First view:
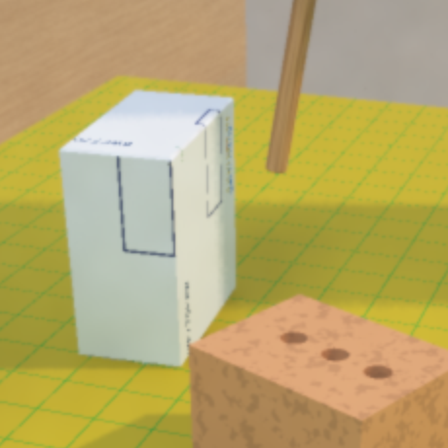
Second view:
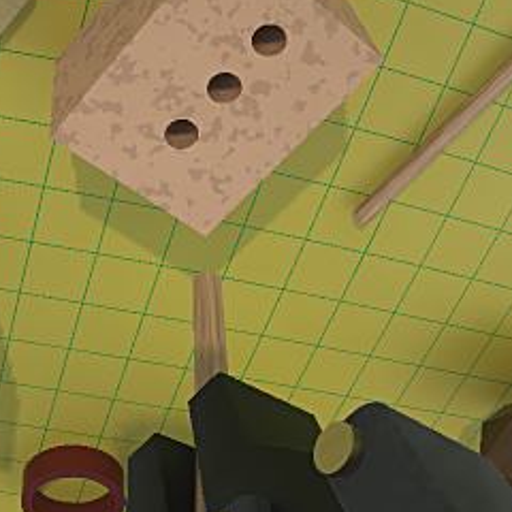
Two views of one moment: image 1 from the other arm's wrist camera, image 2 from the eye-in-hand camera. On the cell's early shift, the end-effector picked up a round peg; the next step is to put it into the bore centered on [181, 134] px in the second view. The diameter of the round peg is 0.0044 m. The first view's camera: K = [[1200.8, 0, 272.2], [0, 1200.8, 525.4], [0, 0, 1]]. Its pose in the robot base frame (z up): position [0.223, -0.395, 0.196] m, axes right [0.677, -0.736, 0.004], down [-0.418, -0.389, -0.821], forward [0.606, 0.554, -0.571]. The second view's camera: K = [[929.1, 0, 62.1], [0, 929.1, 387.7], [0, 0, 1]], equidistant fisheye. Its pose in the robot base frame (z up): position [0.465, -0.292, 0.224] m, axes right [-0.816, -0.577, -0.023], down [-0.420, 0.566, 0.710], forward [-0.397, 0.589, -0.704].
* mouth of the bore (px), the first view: [294, 338]
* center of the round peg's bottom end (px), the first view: [275, 170]
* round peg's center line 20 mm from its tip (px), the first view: [293, 67]
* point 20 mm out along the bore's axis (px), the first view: [295, 251]
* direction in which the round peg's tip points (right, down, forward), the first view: [-0.17, 0.84, 0.51]
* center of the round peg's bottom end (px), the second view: [207, 283]
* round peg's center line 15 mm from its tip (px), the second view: [209, 338]
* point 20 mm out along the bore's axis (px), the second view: [191, 195]
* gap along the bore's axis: 37.5 mm
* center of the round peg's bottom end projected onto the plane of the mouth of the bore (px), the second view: [186, 154]
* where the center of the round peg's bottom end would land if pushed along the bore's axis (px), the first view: [274, 339]

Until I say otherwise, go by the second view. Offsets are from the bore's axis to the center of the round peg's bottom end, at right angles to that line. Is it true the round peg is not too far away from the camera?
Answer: No

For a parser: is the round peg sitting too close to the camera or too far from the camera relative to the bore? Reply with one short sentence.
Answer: It is too far from the camera.

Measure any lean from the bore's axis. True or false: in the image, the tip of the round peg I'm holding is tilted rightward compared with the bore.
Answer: True

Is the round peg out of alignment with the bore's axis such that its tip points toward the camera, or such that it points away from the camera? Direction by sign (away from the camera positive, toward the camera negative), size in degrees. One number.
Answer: 10

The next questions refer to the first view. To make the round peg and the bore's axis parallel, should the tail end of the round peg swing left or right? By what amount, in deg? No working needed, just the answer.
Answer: 9° left

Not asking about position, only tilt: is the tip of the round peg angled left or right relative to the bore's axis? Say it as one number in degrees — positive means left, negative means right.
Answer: 9

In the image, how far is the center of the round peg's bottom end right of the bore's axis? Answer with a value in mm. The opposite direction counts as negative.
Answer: -4.2

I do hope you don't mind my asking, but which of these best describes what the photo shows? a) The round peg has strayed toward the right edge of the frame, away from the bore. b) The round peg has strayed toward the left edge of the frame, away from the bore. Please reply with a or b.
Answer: b
